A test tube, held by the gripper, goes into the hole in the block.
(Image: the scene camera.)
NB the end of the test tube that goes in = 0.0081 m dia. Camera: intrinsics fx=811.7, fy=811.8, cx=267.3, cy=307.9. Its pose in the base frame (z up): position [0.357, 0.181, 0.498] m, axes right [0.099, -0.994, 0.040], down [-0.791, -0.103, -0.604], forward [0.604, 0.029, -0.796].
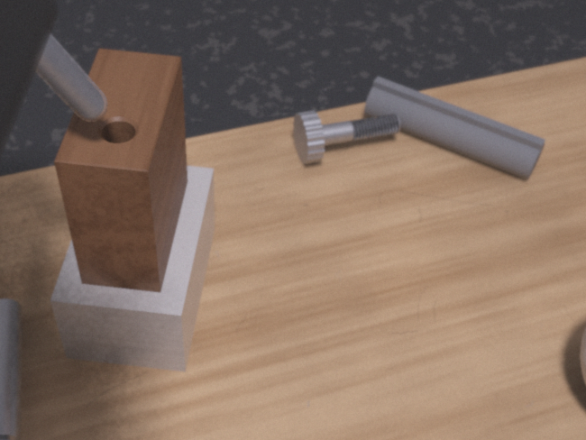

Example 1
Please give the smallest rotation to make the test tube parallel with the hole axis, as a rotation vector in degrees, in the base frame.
[26, 10, 0]
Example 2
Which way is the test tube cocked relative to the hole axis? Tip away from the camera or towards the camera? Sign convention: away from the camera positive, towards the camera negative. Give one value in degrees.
+1
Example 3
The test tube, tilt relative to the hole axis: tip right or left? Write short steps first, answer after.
Tip at (100, 114)
20 mm back along its center line: (46, 57)
If it were straight, that would be at (88, 42)
The difference has a component of 43.9 px left
At about 4.64 px/mm, that's 43.9 / 4.64 = 9.5 mm
Its back end leans asin(9.5 / 20) = 28° that way, so its tip points right
So: Right
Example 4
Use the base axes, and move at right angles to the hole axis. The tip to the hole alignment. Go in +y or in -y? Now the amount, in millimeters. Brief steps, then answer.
Move right ≈ 3.8 mm, along [0.31, -0.95, 0.00]
Move away from the camera ≈ 5.1 mm, along [0.95, 0.31, 0.00]
y: 3.8 × -0.95 + 5.1 × 0.31 = -2.0 mm
So: -y, 2.0 mm
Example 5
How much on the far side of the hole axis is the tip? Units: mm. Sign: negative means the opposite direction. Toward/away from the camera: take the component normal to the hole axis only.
-5.1
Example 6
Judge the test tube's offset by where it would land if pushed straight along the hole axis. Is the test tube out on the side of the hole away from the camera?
No
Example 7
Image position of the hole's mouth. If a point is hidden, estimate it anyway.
(118, 129)
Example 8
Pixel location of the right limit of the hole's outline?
(135, 127)
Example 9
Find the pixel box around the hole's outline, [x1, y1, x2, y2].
[101, 118, 135, 141]
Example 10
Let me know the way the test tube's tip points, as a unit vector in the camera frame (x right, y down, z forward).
[0.42, 0.45, 0.79]
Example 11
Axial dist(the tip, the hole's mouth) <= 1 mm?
No
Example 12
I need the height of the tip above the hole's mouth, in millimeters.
9.4 mm
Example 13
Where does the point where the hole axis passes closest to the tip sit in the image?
(114, 99)
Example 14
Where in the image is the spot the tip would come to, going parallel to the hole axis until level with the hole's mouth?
(104, 144)
